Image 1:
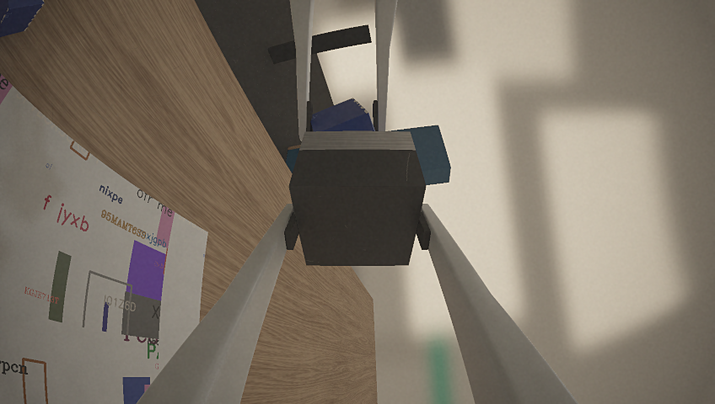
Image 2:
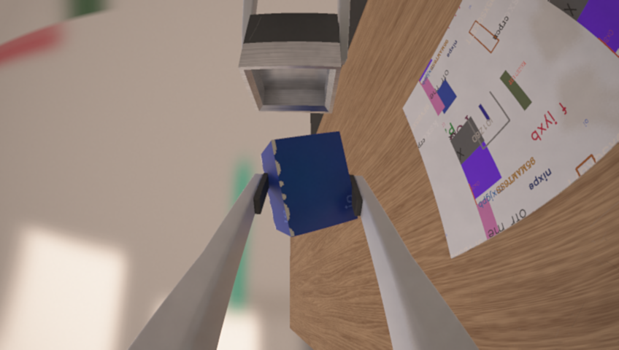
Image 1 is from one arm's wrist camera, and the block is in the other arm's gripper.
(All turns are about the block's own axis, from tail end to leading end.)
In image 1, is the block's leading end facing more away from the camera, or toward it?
Toward

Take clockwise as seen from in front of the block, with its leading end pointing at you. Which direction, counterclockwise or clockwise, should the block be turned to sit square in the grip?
Clockwise

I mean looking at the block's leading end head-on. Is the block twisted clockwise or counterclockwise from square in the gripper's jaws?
Counterclockwise
